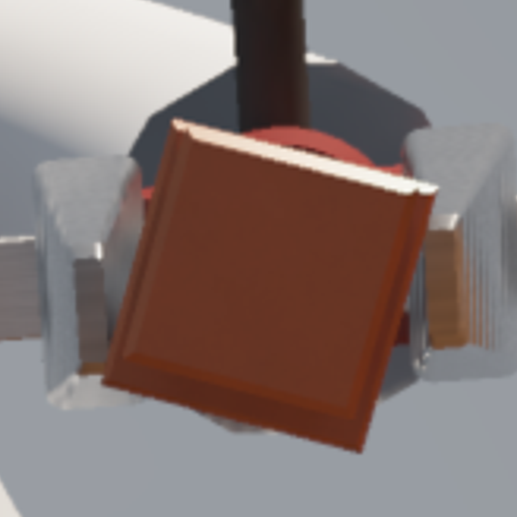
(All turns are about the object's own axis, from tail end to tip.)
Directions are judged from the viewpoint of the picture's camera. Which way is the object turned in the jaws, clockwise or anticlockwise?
clockwise
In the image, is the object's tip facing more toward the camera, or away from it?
toward
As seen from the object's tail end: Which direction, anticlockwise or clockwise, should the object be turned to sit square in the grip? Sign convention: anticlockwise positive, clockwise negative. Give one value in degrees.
-19
